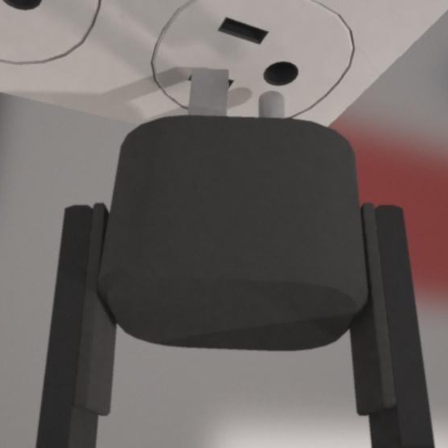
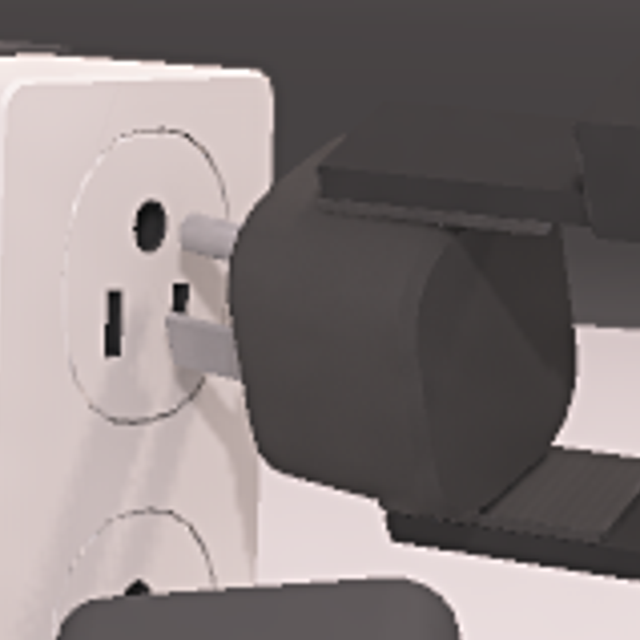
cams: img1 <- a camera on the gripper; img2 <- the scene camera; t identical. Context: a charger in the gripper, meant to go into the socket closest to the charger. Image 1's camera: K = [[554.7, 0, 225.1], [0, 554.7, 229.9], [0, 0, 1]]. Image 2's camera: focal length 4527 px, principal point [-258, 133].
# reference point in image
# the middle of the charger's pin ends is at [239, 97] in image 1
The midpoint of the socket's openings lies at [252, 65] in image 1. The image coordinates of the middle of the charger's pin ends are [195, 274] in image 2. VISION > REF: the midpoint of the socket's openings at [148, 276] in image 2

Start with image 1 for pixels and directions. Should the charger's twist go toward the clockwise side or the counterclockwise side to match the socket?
clockwise
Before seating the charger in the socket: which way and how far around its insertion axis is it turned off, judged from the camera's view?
counterclockwise 26°
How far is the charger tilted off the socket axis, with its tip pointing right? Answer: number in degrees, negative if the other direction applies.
5
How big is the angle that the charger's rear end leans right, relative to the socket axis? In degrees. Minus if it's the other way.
-5
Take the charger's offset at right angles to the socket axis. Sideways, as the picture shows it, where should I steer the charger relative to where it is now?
Further right
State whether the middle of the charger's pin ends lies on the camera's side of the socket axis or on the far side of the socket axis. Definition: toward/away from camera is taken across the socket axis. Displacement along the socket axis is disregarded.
Far side
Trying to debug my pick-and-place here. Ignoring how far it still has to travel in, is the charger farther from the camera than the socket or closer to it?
Farther
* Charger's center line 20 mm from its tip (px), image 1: [236, 188]
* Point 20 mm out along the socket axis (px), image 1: [261, 160]
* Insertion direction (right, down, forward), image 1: [-0.05, -0.90, 0.44]
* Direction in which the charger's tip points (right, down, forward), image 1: [0.04, -0.87, 0.49]
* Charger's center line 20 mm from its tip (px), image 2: [332, 308]
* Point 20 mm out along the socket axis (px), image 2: [287, 292]
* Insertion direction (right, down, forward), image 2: [-0.74, -0.07, 0.67]
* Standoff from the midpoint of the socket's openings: 2.6 mm
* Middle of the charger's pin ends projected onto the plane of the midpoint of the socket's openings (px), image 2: [178, 272]
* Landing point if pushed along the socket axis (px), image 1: [238, 85]
